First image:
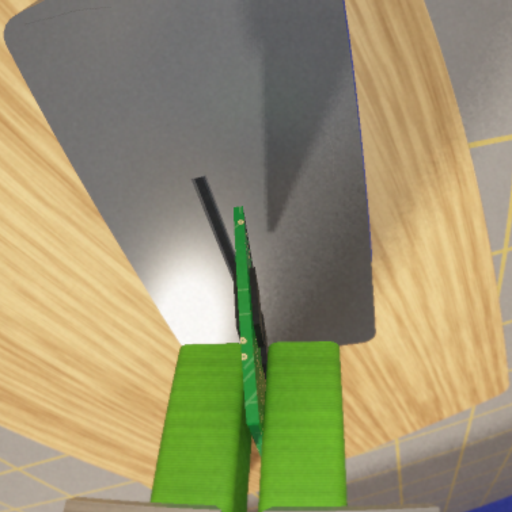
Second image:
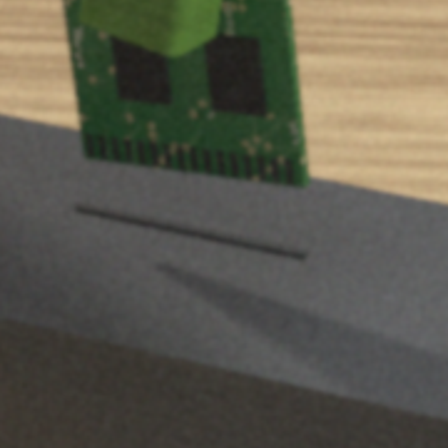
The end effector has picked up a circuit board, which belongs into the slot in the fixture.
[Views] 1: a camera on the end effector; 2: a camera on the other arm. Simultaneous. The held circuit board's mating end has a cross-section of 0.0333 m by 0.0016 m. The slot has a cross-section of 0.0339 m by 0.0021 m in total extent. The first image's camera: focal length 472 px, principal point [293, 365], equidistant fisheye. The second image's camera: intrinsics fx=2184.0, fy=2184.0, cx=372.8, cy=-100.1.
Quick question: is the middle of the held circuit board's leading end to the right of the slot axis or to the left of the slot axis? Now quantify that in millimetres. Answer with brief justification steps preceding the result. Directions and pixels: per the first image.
Leading end at [248, 265], slot at [223, 239]
Gap along the axis ≈ 12.5 mm
Pushed straight in, it lands at [250, 223]
Its miss has a component of 26.0 px to the right
Scale that way ≈ 4.68 px/mm
Offset = 26.0 / 4.68 = 5.6 mm
=> right, 5.6 mm
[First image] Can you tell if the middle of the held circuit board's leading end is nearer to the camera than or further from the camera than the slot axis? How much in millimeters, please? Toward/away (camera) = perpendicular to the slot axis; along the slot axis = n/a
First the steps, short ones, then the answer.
The first image: leading end at [248, 265], slot at [223, 239]
The second image: leading end at [194, 171], slot at [188, 230]
Let g be the gap along the axis, d the offset away from the first image's camera, and s the offset to the right in the first image
s ≈ 5.6 mm
In the first image it looks 4.5 mm out along the axis: 0.67 g + 0.74 d - 0.03 s = 4.5
In the second image it looks 0.5 mm across the axis (right is positive): -0.78 d - 0.63 s = 0.5
Solving: g = 12.7 mm, d = -5.2 mm
=> nearer, 5.2 mm
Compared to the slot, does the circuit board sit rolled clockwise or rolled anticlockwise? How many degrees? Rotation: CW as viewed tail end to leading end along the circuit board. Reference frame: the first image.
clockwise, 8°
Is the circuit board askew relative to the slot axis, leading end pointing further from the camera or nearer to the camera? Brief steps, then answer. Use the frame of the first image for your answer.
If it were straight, the circuit board would be seen about 45° from end-on
It's seen about 53° from end-on
Its tail end leans 53 - 45 = 8° further from the camera, so its leading end points nearer to the camera
=> nearer
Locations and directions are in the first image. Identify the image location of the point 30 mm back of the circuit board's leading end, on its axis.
[260, 413]
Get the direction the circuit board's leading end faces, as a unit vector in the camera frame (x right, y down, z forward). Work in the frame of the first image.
[-0.11, -0.90, 0.41]
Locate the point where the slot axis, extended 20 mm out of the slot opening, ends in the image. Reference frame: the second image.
[194, 95]
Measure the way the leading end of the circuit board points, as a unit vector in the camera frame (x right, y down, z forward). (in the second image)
[0.09, 0.95, 0.31]
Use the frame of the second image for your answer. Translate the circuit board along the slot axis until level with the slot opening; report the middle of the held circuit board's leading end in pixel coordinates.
[190, 257]
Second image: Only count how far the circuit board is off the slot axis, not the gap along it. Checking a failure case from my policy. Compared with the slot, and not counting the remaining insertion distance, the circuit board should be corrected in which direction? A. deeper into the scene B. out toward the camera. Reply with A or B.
A
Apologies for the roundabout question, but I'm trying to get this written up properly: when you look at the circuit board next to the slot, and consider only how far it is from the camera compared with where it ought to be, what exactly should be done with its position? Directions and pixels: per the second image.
Move it farther from the camera
